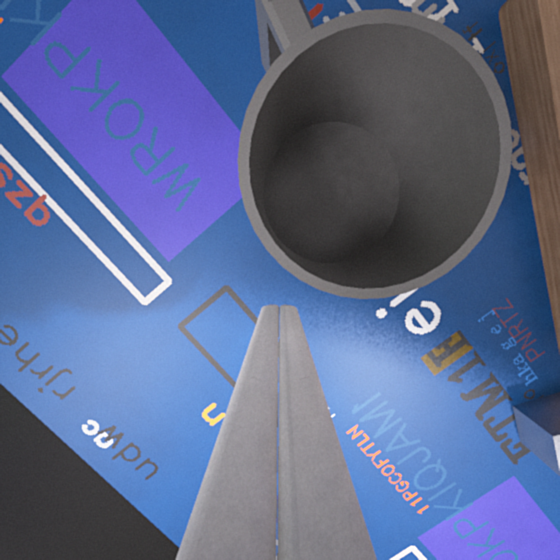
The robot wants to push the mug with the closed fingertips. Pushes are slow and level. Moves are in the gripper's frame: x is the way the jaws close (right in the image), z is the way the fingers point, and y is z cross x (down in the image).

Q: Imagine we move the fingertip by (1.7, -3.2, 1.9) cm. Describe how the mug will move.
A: It slides along with almost no turn.

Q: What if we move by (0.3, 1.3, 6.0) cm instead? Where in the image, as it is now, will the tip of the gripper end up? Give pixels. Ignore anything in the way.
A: (284, 252)

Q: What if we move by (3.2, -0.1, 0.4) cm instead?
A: (357, 305)

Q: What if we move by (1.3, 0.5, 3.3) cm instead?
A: (305, 271)

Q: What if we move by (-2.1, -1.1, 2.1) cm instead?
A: (230, 258)

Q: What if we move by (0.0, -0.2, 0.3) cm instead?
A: (279, 305)

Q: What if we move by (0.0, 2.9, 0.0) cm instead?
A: (278, 355)
